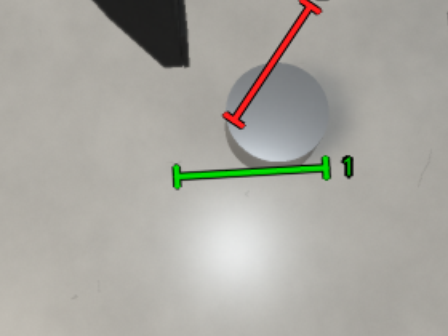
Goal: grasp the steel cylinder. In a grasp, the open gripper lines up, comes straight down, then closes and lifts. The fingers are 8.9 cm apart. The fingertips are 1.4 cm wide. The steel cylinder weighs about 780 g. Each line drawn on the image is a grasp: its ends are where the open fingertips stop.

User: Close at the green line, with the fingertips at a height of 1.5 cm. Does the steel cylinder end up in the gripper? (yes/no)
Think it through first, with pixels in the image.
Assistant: Open fingertips: [176, 176] and [326, 167]
Way in: clear.
The fingers overlap it by 2.1 cm from their tips.
They only catch its edge, so the first finger pushes it aside.
Answer: no
